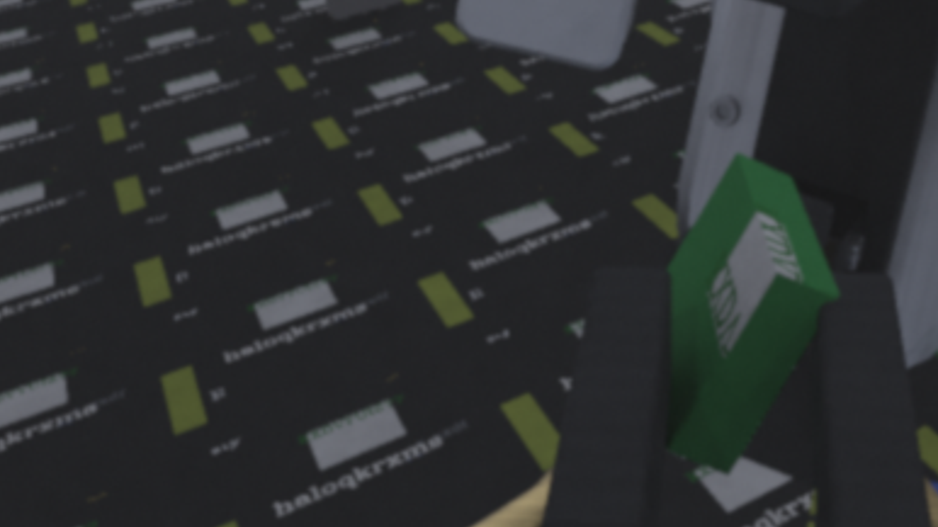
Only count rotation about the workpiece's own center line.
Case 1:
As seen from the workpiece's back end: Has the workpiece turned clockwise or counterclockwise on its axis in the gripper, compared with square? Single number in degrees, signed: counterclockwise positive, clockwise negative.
-29
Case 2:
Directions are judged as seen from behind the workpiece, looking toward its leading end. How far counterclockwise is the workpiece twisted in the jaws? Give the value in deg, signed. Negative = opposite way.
-29
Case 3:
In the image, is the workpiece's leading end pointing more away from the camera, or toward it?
away
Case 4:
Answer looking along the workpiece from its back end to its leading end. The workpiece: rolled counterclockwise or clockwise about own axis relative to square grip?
clockwise
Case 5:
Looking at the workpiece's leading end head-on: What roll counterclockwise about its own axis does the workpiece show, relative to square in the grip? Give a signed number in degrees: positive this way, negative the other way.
29
